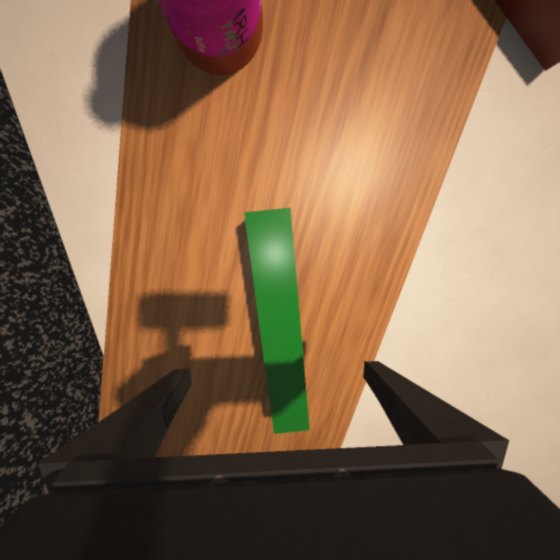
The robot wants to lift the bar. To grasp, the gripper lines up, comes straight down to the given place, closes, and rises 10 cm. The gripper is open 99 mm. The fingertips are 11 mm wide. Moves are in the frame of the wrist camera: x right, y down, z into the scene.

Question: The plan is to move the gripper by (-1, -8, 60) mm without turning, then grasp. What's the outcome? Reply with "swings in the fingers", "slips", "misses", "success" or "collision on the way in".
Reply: success

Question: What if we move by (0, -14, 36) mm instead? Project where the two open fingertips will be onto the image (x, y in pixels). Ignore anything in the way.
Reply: (212, 334) and (343, 329)

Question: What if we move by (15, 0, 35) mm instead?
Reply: (231, 353) and (363, 348)
